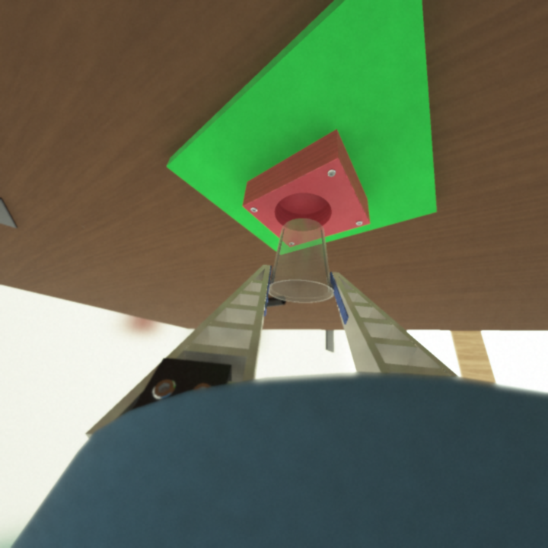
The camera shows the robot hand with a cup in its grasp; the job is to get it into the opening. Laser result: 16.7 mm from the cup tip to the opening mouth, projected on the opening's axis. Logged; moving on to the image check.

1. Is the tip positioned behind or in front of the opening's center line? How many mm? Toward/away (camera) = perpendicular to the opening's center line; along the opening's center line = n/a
in front, 4 mm

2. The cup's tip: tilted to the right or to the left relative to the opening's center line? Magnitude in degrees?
0°

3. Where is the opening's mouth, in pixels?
[302, 214]

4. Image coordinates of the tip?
[302, 232]

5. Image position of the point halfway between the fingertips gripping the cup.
[300, 272]

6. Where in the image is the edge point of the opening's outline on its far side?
[301, 231]

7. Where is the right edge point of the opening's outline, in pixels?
[331, 214]

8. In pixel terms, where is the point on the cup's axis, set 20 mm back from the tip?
[301, 261]

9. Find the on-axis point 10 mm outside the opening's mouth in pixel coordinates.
[301, 226]

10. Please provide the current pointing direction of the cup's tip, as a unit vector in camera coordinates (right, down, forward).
[0.09, -0.91, 0.40]

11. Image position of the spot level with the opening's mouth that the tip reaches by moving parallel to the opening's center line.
[303, 210]
